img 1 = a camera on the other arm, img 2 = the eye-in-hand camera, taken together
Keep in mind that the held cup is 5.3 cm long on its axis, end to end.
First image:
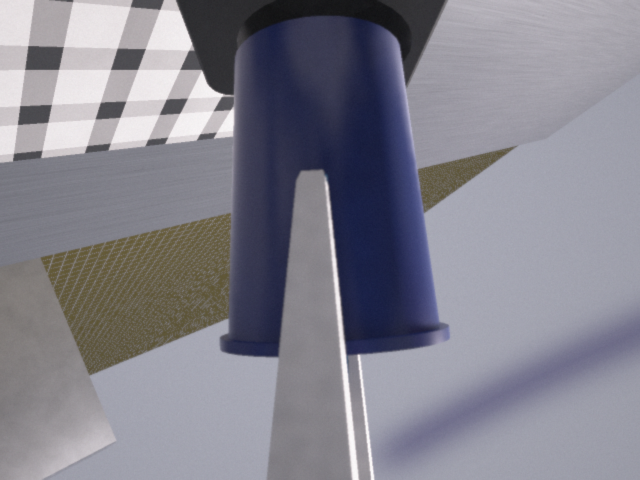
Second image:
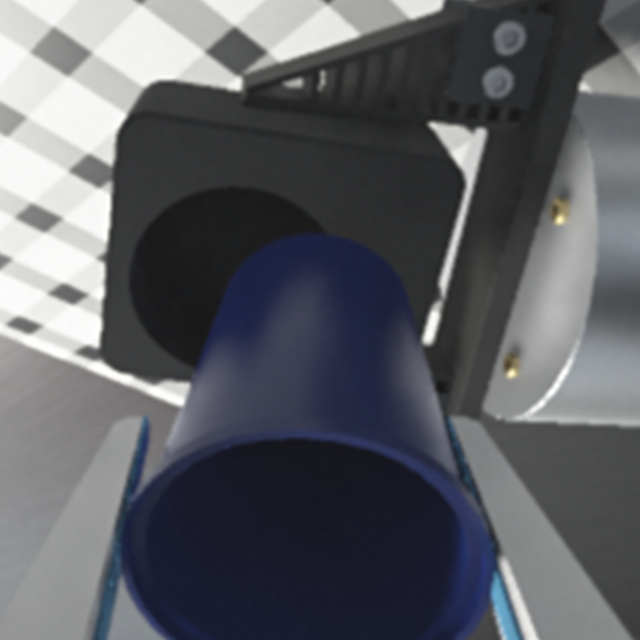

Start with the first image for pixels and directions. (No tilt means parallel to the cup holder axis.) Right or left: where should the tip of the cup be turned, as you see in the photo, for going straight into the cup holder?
right

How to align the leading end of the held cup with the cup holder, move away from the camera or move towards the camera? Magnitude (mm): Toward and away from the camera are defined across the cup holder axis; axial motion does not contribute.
Away, 14 mm

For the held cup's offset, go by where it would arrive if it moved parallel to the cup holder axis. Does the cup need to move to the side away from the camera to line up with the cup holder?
Yes

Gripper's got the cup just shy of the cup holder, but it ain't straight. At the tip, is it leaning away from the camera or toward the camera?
Toward

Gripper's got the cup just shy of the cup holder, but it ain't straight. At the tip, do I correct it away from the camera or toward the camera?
Away
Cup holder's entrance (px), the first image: (324, 49)
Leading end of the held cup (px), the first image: (317, 61)
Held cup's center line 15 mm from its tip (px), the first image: (321, 136)
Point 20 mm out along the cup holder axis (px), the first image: (324, 133)
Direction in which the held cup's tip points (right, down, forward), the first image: [-0.06, -0.99, 0.10]
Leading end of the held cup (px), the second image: (316, 317)
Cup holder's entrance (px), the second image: (235, 286)
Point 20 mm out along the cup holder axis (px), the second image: (230, 344)
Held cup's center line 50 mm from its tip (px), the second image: (304, 551)
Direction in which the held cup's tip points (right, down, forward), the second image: [0.08, -0.47, 0.88]
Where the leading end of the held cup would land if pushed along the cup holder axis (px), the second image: (312, 287)
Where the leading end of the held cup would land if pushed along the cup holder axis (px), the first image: (317, 10)

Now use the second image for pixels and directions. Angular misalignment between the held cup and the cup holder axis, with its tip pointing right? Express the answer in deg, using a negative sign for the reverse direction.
+5

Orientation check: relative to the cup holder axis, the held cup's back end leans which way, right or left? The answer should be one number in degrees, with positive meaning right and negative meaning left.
-5
